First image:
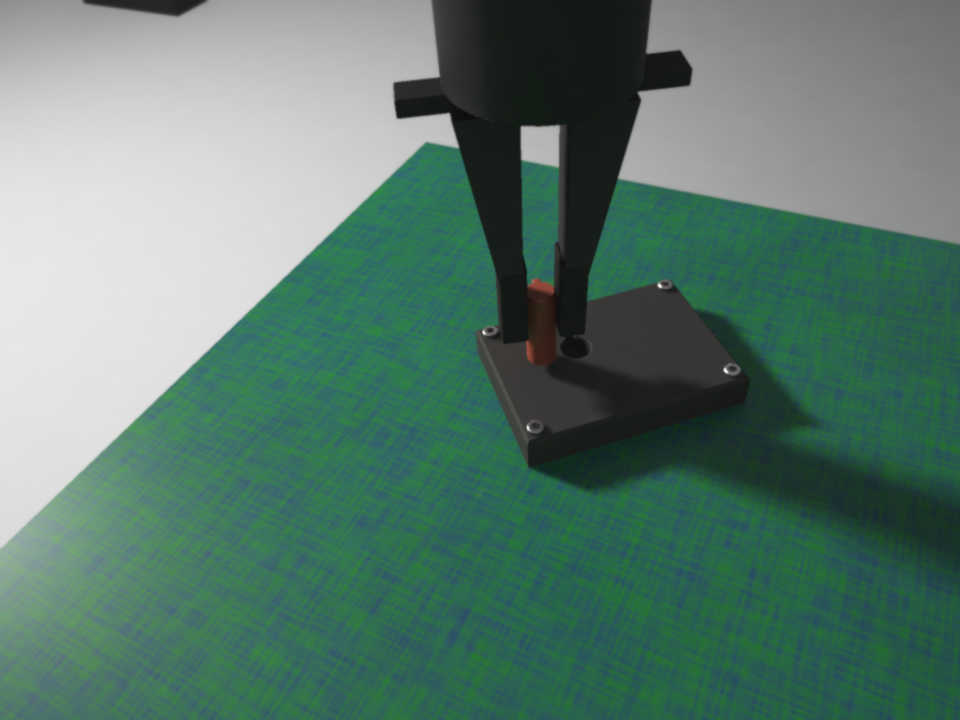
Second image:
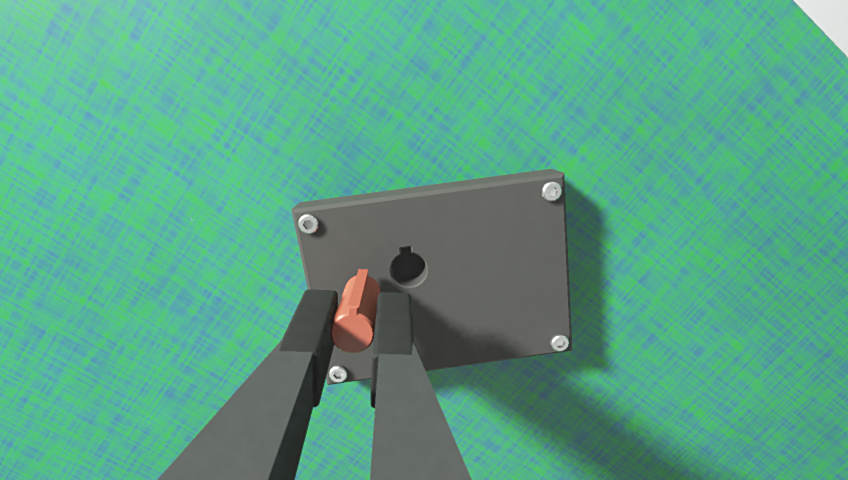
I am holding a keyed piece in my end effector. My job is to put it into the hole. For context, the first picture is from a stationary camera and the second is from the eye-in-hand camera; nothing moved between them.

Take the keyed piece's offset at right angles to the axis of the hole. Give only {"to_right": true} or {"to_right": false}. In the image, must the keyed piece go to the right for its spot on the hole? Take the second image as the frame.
{"to_right": true}
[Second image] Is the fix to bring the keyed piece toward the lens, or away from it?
Toward the lens, 7.7 mm.
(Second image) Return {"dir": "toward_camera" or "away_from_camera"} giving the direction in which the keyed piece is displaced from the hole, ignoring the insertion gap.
{"dir": "away_from_camera"}
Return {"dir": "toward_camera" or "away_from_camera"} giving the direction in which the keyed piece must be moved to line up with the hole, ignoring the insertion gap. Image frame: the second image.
{"dir": "toward_camera"}
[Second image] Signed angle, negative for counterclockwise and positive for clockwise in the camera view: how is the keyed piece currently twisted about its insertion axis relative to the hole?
11°
